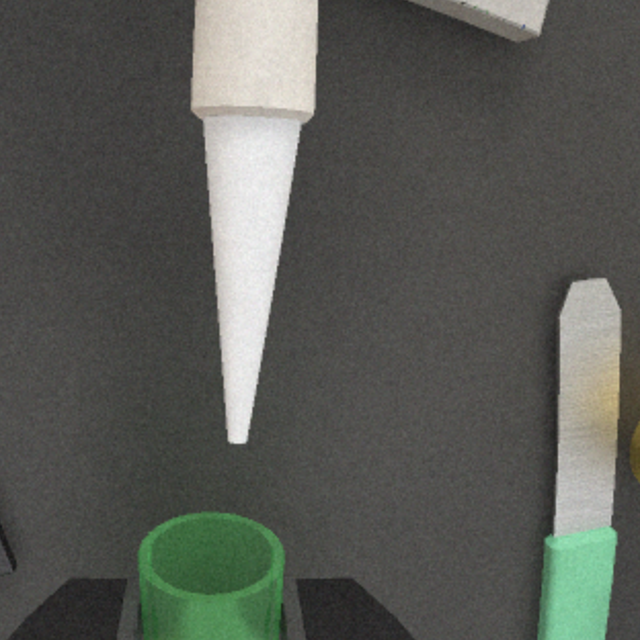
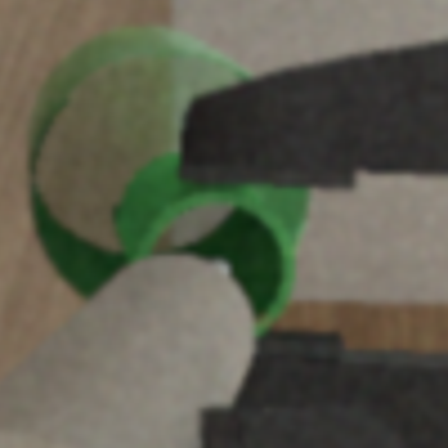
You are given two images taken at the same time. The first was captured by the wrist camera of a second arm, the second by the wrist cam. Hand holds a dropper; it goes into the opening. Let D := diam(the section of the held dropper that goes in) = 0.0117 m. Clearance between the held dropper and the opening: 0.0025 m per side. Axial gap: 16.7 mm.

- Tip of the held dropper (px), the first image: (237, 440)
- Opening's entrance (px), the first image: (211, 554)
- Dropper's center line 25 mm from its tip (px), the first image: (247, 240)
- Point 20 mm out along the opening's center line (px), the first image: (211, 425)
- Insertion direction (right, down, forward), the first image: [0.00, 0.94, 0.35]
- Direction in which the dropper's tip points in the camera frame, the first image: [-0.04, 0.99, 0.15]
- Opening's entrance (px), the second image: (216, 271)
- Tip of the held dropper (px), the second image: (218, 270)
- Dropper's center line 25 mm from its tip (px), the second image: (192, 306)
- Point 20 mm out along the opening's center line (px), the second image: (236, 305)
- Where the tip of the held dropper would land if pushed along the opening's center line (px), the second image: (202, 244)
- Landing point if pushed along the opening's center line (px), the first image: (235, 545)
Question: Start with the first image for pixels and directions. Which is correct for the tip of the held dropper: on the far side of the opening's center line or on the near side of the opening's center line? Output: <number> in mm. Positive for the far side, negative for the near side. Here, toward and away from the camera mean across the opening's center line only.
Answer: 1.9
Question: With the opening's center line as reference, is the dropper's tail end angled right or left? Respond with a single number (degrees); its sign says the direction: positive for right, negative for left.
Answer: 2.1
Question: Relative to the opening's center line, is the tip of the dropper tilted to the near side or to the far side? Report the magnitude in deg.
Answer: Near side, 12.2 degrees
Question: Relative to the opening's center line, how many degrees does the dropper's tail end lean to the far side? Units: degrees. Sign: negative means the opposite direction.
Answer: 12.2
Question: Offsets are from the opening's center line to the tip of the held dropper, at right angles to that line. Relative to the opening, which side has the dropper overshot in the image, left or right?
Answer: Right
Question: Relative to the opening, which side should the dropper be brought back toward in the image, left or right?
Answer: Left
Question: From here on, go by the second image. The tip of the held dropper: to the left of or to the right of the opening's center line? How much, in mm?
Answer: Left, 1.7 mm
